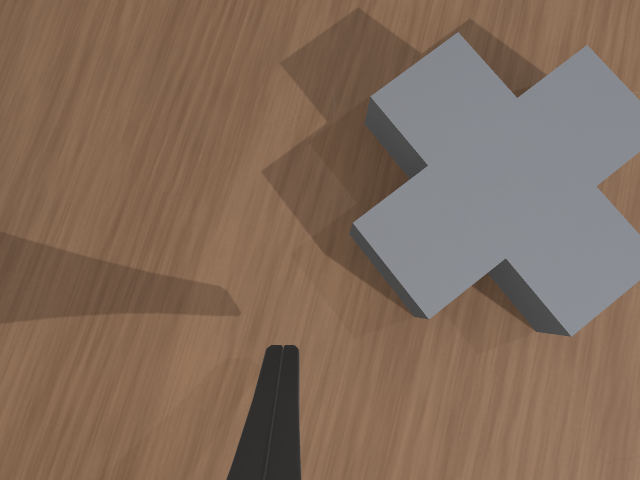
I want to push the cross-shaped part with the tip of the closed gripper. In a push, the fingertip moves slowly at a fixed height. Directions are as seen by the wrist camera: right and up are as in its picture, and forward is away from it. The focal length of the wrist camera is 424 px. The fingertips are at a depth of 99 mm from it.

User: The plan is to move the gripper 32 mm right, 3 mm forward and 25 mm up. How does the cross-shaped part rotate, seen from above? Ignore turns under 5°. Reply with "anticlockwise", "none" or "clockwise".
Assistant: none

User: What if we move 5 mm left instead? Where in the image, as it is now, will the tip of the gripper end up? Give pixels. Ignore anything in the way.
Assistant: (262, 351)
